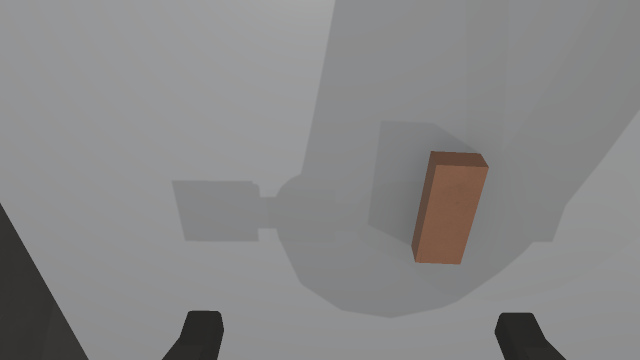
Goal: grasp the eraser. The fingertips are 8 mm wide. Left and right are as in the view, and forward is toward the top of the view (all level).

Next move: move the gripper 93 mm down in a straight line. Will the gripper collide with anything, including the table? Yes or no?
Yes
